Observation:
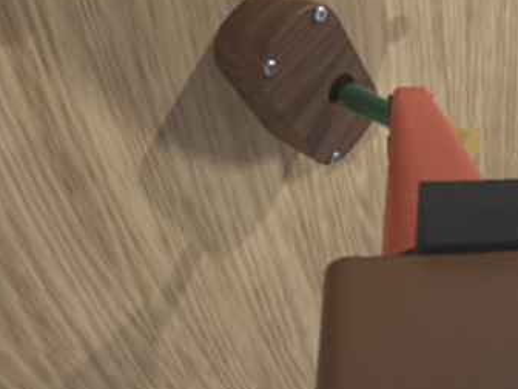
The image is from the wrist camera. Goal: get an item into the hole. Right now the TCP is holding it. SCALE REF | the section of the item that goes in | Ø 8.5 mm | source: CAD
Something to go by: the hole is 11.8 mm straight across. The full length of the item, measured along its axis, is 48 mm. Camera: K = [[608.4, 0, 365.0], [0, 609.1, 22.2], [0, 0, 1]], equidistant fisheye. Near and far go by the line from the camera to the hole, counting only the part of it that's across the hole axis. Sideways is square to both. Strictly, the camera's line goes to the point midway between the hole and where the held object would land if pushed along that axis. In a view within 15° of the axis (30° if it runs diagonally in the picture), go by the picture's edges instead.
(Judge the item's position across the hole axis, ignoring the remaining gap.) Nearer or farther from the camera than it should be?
nearer
